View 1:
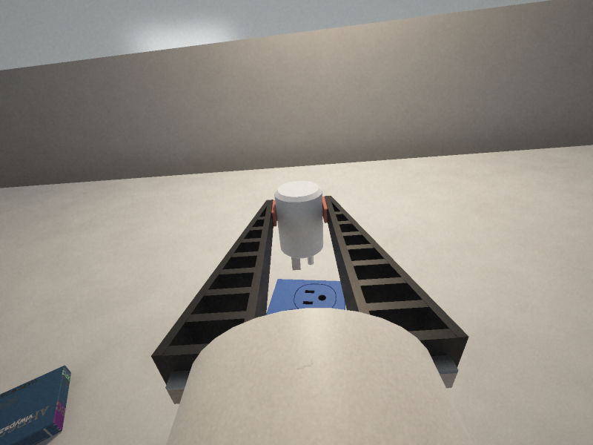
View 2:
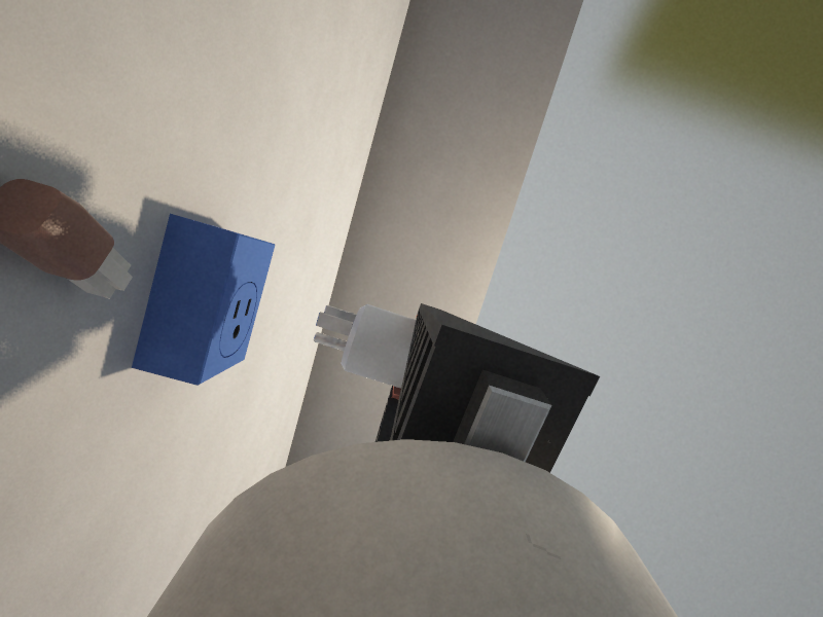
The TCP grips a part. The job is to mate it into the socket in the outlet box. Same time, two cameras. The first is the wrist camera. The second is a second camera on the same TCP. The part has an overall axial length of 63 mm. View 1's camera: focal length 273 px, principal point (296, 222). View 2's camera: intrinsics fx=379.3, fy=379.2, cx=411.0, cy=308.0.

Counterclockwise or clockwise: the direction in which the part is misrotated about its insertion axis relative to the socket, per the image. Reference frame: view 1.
counterclockwise
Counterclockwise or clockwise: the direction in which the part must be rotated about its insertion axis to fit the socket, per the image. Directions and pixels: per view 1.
clockwise
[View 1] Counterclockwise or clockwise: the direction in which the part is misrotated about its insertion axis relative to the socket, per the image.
counterclockwise
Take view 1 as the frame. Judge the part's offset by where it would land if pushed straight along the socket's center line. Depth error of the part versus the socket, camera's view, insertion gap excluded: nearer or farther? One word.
farther
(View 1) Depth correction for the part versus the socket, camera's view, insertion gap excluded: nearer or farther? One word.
nearer
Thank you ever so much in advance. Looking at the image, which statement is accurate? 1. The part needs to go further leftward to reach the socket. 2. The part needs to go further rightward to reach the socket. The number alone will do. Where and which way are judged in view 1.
2
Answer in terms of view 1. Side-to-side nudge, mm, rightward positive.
6.8 mm
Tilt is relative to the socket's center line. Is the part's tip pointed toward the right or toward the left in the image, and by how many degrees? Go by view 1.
Toward the left, 2°
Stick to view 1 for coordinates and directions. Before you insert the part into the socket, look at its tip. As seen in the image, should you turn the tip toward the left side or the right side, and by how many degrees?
The right side, 2 degrees
